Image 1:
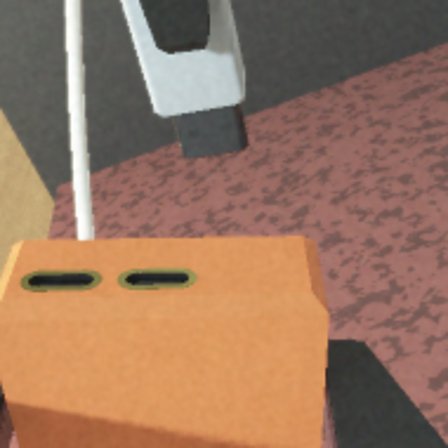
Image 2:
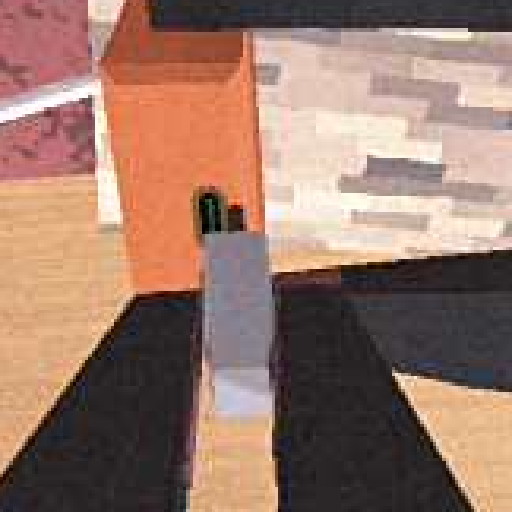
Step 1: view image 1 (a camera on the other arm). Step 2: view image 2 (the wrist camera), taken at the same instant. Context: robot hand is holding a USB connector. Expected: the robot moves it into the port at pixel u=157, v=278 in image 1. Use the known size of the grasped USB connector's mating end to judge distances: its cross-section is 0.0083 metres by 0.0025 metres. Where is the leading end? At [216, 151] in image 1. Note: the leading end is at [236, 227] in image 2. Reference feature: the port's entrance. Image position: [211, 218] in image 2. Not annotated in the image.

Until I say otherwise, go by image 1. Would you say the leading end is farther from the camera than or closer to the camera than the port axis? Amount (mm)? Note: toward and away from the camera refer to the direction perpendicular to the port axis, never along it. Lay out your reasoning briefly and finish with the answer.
Image 1: leading end at [216, 151], port at [157, 278]
Image 2: leading end at [236, 227], port at [211, 218]
Let g be the gap along the axis, d the offset away from image 1's camera, and s the offset to the right in image 1
s ≈ 8.9 mm
In image 1 it looks 14.8 mm out along the axis: 0.84 g + 0.54 d - 0.02 s = 14.8
In image 2 it looks 3.4 mm across the axis (right is positive): -0.97 d - 0.25 s = 3.4
Solving: g = 21.6 mm, d = -5.8 mm
=> closer, 5.8 mm

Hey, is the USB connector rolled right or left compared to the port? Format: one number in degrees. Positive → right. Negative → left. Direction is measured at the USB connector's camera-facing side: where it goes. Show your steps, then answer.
Across its leading end, its midline runs from [183, 157] to [249, 146]
Matched to the port, that would run from [183, 157] to [249, 145]
So it's rolled about 2° left
=> -2

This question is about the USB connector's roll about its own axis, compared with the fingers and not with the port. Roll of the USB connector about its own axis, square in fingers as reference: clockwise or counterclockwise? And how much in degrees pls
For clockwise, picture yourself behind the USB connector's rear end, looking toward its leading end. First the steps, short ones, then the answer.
Across its leading end, its midline runs from [183, 157] to [249, 146]
Square in the fingers, that would run from [183, 157] to [249, 145]
So it's rolled about 2° clockwise
=> clockwise, 2°

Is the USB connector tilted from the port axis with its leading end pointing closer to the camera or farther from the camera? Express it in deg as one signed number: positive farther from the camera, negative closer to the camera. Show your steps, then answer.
If it were straight, the USB connector would be seen about 66° from end-on
It's seen about 65° from end-on
Its rear end leans 66 - 65 = 1° closer to the camera, so its leading end points farther from the camera
=> 1

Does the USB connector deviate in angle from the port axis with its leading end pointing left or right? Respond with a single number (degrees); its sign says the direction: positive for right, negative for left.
11

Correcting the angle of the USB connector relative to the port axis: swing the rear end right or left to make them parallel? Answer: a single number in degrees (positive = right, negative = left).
11

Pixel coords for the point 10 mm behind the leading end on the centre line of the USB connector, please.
[195, 71]

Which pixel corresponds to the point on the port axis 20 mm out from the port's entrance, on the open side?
[143, 146]

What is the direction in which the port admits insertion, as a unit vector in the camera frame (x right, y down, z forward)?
[-0.04, 0.77, 0.63]

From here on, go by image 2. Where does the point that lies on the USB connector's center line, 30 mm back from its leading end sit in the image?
[242, 389]

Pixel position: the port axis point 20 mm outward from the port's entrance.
[204, 283]

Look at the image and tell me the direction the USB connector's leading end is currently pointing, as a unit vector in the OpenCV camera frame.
[-0.18, -0.67, 0.72]

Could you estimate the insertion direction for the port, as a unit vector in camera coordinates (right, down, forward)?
[-0.15, -0.52, 0.84]

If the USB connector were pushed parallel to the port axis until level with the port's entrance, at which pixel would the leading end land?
[240, 163]

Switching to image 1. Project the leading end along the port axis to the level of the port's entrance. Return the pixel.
[222, 297]

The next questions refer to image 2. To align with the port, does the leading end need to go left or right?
left

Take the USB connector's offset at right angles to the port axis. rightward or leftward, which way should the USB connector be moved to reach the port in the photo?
leftward

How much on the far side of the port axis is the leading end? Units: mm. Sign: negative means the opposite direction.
-9.9

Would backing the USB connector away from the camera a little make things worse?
No
